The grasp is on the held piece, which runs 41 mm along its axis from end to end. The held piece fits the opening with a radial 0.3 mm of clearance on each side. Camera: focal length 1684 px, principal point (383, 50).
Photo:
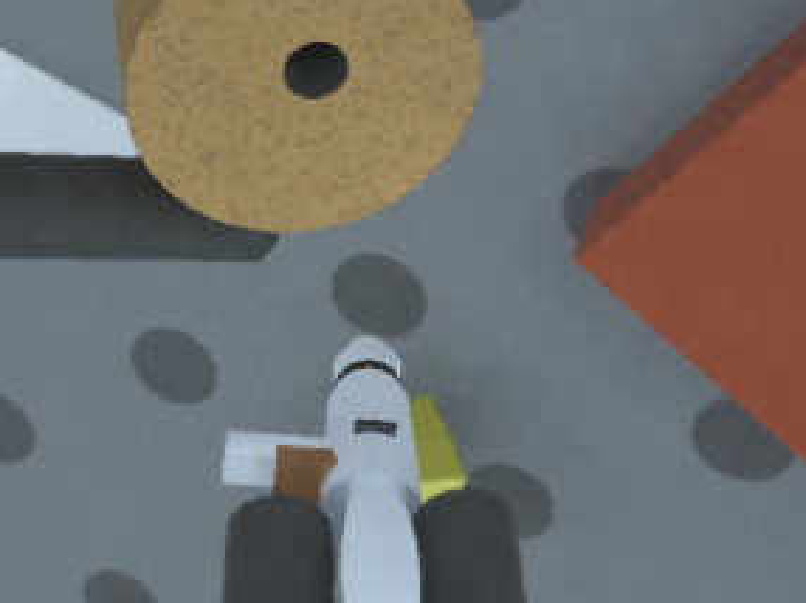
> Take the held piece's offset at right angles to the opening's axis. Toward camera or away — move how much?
15.1 mm toward the camera.
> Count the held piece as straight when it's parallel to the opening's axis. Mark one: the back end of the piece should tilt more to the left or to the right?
right
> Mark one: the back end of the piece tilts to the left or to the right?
left
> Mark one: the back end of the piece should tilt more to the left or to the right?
right
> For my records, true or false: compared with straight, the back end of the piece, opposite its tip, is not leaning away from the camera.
True
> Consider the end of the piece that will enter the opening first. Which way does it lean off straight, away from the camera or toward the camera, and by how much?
Away from the camera, 8°
